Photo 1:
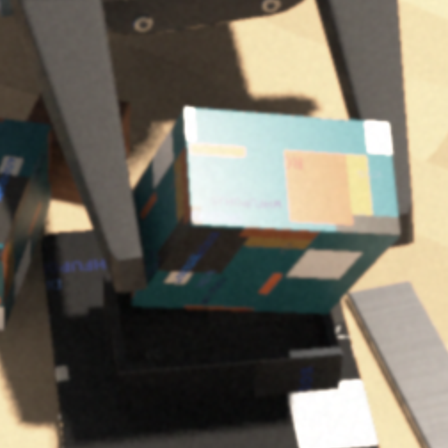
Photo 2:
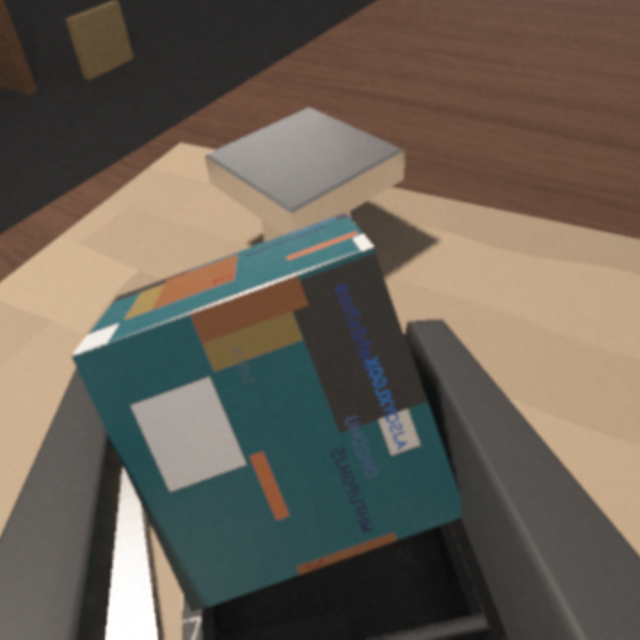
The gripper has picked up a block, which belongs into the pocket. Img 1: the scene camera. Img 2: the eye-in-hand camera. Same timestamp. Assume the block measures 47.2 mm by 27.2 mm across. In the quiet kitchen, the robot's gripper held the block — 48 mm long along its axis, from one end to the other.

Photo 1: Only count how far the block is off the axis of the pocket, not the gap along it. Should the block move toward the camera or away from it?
away
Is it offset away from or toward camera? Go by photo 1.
Toward
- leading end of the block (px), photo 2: (319, 507)
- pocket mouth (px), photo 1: (221, 314)
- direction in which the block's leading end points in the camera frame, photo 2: [0.34, 0.92, 0.18]
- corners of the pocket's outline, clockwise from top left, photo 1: (114, 281), (310, 267), (330, 348), (127, 364)
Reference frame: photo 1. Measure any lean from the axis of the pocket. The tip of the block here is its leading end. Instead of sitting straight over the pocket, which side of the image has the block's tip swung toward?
Left
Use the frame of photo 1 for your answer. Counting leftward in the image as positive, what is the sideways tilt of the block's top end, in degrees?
-16°
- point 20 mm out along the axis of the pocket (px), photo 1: (225, 252)
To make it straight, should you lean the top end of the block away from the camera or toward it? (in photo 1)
away
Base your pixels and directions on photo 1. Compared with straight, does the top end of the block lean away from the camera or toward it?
toward
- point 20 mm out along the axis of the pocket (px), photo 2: (323, 512)
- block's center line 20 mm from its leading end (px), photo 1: (254, 221)
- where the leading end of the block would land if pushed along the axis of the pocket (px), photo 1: (224, 317)
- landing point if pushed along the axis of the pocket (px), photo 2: (325, 556)
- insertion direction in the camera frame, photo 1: [-0.09, 0.80, 0.59]
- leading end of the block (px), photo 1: (228, 255)
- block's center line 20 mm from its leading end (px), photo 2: (282, 414)
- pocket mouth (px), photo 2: (329, 561)
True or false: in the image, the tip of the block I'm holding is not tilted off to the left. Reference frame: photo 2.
True
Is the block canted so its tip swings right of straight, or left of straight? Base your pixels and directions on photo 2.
Right
